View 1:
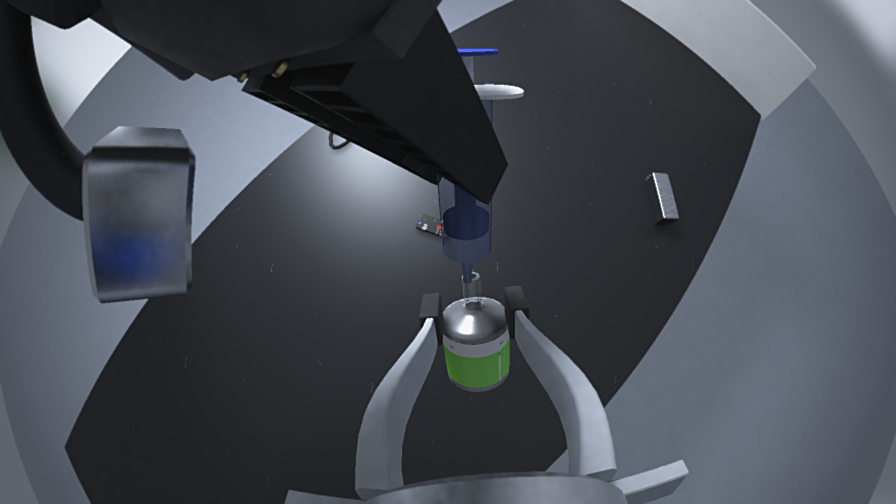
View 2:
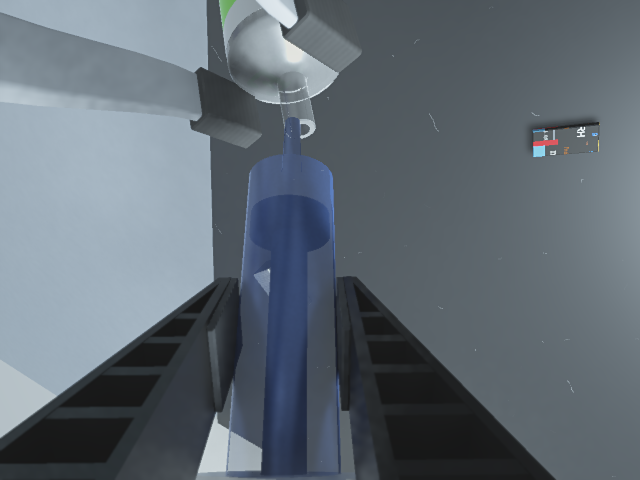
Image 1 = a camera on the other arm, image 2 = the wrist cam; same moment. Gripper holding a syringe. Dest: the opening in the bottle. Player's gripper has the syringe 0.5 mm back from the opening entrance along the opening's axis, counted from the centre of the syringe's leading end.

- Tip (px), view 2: (292, 122)
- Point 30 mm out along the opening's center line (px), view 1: (465, 221)
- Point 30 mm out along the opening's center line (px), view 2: (318, 218)
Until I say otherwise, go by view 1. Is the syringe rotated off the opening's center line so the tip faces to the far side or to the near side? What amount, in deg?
Far side, 11°
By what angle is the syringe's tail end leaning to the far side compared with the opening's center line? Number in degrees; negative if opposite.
-11
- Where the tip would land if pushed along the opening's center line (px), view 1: (467, 281)
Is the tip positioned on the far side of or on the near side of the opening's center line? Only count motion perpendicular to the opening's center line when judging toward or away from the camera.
Near side
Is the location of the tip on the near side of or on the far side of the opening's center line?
Near side
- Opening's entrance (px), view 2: (300, 130)
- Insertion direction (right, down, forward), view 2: [-0.18, -0.92, 0.35]
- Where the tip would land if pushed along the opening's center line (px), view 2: (292, 120)
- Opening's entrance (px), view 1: (470, 276)
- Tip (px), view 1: (467, 280)
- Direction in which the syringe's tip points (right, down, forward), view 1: [0.05, 0.80, 0.60]
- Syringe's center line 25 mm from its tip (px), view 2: (290, 194)
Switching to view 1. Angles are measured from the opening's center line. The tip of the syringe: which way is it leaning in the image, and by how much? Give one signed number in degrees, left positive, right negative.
3°
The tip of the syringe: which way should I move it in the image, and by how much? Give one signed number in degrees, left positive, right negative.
-3°
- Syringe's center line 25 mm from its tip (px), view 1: (466, 239)
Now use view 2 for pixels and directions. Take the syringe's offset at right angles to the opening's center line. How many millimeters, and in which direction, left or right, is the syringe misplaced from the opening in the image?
2 mm, left
